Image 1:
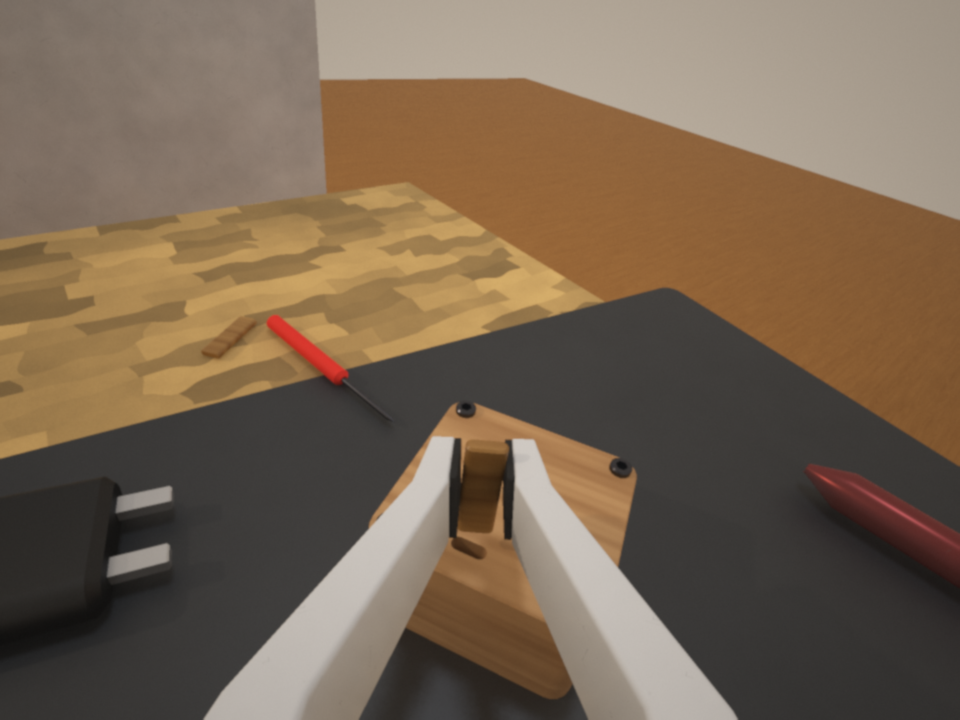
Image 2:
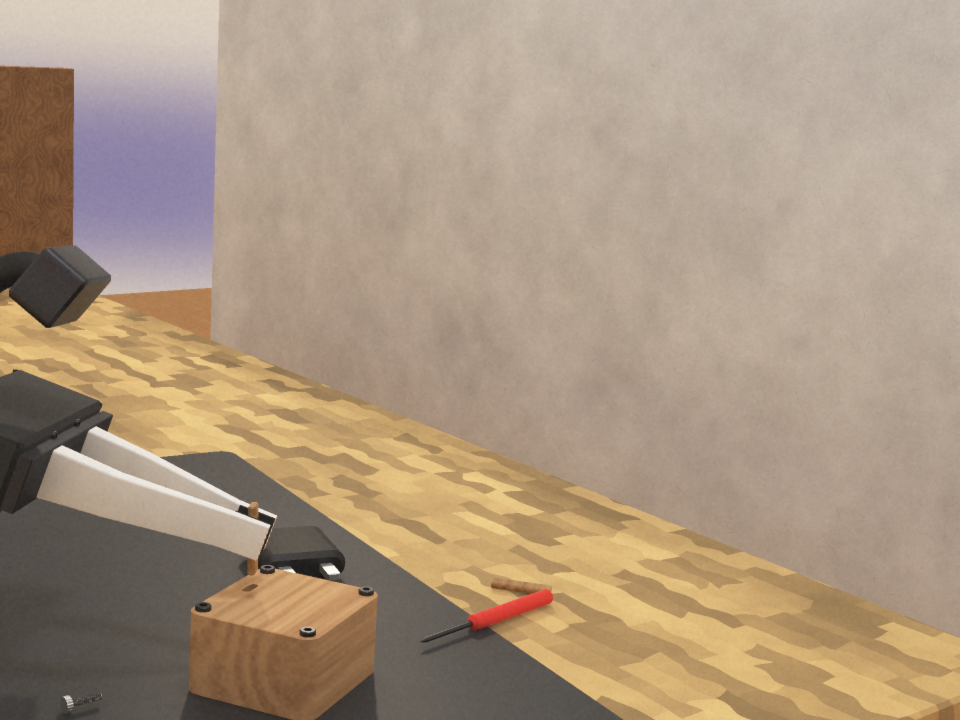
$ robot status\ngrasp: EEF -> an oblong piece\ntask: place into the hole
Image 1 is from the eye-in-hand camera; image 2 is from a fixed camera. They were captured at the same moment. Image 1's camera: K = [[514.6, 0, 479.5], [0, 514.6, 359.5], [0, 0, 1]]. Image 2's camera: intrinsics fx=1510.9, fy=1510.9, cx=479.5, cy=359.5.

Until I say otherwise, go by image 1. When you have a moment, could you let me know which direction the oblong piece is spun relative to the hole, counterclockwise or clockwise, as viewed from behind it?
Counterclockwise
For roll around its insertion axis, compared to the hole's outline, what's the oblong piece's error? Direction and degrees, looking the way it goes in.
Counterclockwise 21°
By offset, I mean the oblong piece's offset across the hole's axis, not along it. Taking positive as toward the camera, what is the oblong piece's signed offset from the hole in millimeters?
-1.0 mm
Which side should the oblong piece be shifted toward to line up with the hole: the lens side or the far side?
the lens side
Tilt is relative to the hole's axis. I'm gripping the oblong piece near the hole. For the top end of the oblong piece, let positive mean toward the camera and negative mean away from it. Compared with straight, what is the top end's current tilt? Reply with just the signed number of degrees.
2
